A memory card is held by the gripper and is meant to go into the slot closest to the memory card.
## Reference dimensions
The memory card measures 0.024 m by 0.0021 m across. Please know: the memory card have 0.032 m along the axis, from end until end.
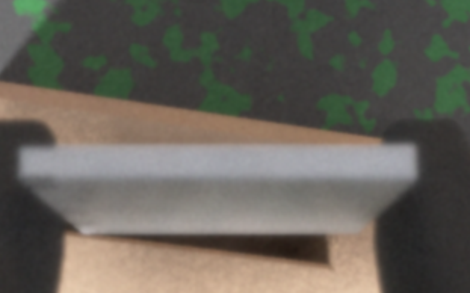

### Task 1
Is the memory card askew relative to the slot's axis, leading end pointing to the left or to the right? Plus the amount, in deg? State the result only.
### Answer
right, 12 degrees
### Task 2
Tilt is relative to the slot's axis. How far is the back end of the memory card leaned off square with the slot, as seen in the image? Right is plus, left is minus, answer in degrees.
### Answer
-12°
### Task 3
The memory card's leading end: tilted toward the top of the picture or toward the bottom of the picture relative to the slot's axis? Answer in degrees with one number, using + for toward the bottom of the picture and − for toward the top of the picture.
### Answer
2
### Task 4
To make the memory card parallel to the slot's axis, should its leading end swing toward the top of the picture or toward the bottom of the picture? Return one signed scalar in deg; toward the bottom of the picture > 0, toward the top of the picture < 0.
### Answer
-2
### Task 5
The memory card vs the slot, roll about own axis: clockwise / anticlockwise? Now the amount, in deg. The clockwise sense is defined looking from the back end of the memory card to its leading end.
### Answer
anticlockwise, 6 degrees
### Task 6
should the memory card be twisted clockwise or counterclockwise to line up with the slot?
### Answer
clockwise
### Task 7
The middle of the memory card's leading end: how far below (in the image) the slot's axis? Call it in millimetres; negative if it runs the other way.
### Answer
-0.3
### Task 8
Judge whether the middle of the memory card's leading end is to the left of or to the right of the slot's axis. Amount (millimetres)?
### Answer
right, 1.3 mm
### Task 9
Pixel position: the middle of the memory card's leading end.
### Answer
[220, 221]
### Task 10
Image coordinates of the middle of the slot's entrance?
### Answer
[198, 227]
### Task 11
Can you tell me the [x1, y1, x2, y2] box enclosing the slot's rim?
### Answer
[55, 189, 335, 264]
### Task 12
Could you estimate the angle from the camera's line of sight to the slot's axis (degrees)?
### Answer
11 degrees
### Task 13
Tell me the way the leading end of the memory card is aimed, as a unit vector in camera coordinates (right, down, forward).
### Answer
[0.00, 0.20, 0.98]
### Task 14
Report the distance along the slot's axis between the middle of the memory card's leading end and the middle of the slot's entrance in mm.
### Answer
Hard to tell from nearly end-on: roughly 0 to 7 mm. A side view would help.
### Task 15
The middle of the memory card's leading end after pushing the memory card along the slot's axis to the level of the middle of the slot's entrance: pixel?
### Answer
[212, 224]
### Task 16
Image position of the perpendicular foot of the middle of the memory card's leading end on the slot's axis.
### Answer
[205, 224]
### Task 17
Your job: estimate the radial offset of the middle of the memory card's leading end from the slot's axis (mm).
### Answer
1.3 mm
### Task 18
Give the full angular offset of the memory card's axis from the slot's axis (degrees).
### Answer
12 degrees
